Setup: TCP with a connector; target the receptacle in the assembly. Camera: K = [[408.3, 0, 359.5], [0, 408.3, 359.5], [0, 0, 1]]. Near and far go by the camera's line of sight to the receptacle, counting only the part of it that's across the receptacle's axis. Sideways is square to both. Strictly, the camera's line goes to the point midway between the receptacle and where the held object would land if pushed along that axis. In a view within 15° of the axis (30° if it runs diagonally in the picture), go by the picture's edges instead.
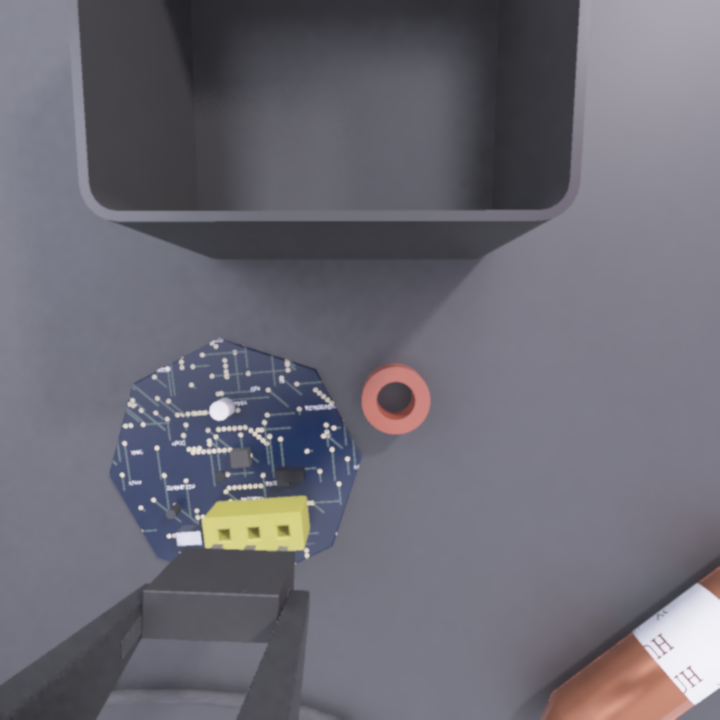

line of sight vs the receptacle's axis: 33 degrees
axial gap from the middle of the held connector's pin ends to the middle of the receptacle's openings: 0.013 m
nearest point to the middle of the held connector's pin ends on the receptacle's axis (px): (243, 552)
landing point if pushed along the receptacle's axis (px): (260, 531)

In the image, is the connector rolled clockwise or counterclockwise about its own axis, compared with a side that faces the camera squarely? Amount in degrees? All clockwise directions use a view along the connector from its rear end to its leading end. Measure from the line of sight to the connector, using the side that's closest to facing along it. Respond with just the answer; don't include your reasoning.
29 degrees counterclockwise

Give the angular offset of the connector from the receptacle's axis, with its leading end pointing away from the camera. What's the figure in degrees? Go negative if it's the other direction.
+6

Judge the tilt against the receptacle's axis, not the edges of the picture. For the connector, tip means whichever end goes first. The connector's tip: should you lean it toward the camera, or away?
toward

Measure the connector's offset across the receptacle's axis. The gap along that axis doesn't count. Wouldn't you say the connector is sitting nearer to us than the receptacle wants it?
Yes

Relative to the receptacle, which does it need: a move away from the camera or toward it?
away
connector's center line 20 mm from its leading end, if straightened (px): (232, 585)

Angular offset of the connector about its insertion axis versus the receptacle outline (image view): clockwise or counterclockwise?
clockwise

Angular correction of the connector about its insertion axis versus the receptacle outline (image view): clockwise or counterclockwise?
counterclockwise
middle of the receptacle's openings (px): (253, 534)

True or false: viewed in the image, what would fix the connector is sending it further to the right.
False

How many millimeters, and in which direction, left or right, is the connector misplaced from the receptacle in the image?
2 mm, right
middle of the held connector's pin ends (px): (250, 549)
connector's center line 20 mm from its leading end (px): (233, 578)
